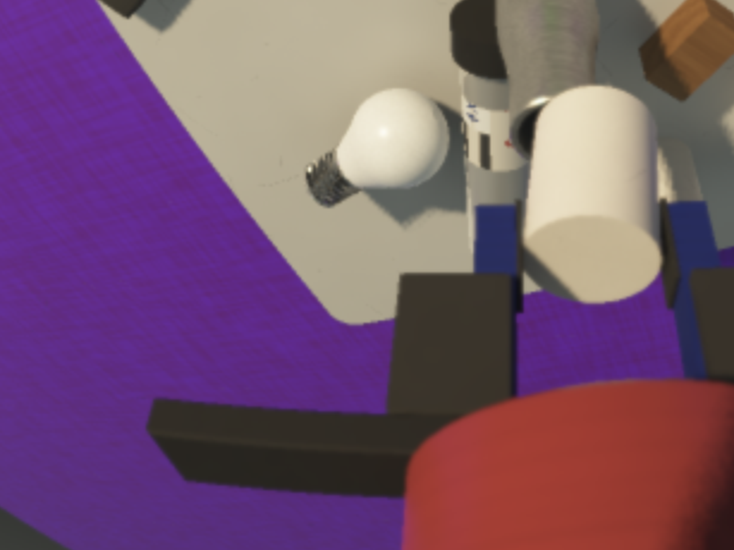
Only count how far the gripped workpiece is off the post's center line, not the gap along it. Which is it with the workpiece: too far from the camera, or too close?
Too close to the camera, 4 mm.

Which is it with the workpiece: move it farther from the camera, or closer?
Move it farther from the camera, 4 mm.

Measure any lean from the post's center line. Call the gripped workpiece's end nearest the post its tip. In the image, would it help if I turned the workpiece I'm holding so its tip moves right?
No

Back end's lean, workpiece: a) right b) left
b

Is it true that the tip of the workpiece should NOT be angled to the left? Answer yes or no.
no

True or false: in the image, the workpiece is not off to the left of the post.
True

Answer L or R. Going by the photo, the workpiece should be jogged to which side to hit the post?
L

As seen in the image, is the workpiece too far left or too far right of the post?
Too far right
